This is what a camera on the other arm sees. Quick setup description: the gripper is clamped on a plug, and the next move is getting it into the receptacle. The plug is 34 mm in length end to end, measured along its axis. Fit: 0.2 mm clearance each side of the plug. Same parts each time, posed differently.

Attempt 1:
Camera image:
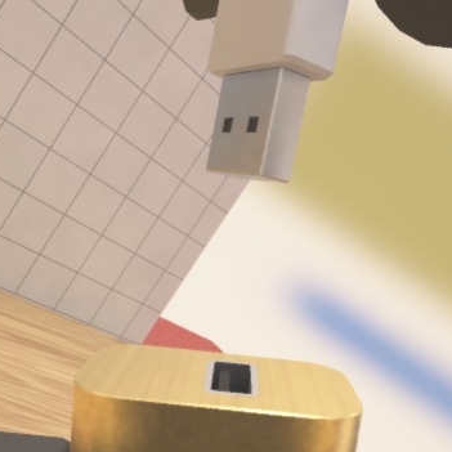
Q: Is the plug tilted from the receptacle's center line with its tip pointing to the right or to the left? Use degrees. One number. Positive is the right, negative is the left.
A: -5

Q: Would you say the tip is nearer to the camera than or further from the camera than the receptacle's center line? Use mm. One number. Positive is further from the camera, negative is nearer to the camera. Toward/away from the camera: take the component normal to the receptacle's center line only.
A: 1.7

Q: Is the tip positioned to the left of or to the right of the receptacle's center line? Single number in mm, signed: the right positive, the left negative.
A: -0.9
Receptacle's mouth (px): [231, 376]
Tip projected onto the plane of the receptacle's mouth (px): [225, 372]

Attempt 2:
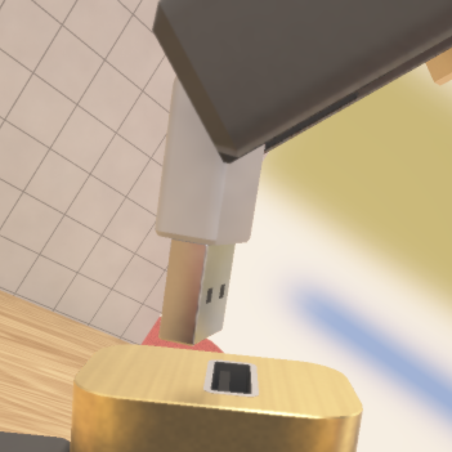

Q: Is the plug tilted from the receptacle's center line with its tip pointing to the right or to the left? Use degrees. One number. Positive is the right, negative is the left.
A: -3

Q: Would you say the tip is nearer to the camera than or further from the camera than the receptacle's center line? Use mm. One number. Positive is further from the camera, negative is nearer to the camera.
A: -0.5

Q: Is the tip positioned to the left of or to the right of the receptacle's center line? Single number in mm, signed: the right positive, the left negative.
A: -5.5
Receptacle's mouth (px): [231, 376]
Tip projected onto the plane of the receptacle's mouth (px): [188, 373]

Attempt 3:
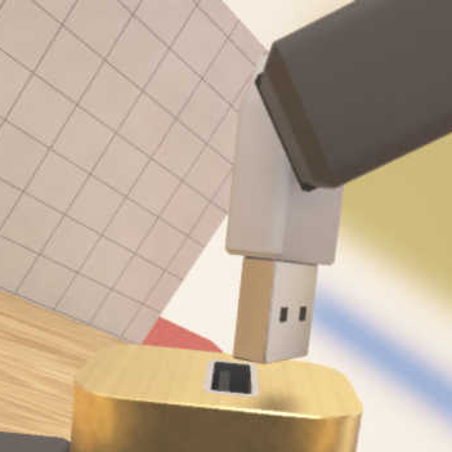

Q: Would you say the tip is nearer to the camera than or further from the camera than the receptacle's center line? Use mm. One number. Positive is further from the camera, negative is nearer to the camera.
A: -1.9

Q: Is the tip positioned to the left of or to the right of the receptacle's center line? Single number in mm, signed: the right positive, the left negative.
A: 4.7
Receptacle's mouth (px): [231, 376]
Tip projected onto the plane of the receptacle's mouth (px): [268, 385]

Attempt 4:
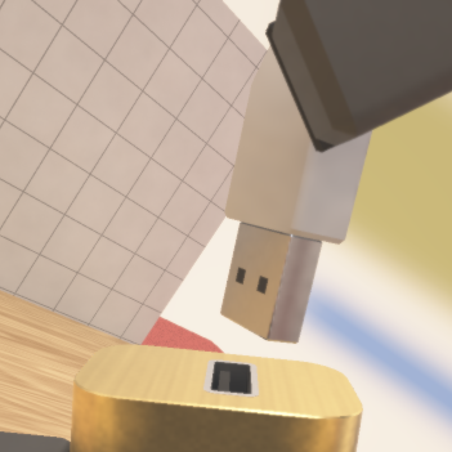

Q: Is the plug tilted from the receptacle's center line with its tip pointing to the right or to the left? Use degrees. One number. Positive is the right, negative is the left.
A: -6

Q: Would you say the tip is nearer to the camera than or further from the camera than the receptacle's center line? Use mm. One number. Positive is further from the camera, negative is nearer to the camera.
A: -3.2

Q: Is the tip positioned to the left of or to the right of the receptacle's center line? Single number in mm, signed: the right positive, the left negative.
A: 2.4
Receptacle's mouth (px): [231, 376]
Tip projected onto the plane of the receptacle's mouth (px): [250, 386]

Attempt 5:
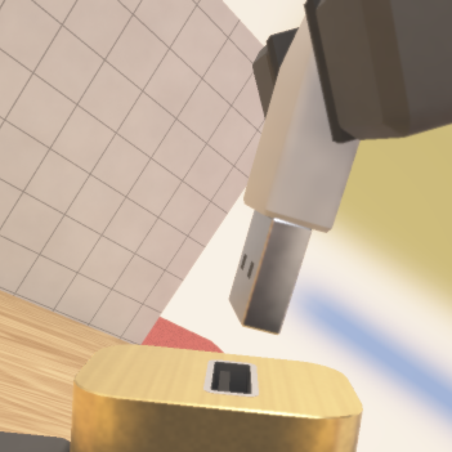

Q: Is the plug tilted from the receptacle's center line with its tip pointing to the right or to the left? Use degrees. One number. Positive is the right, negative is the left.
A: -10

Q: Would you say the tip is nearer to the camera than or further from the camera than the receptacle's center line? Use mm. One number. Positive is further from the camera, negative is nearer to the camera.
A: -5.3

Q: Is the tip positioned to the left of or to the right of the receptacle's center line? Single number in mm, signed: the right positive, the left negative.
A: 1.6
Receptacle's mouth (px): [231, 376]
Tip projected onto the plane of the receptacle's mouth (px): [243, 391]

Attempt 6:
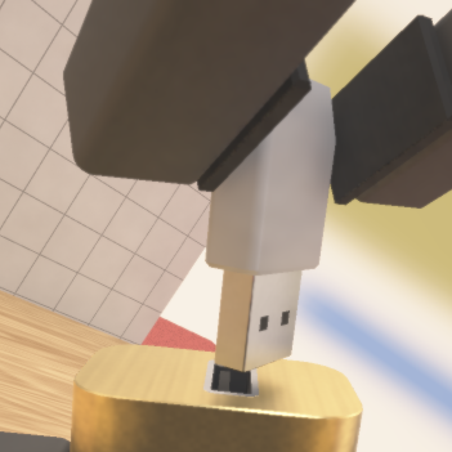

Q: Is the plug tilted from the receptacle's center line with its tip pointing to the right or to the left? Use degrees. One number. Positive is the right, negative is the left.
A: 0

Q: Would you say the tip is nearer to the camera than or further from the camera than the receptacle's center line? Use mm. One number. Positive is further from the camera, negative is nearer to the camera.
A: 0.3

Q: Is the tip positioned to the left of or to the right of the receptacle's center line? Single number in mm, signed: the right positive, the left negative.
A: 2.6
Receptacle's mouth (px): [231, 376]
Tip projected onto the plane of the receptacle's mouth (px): [252, 378]
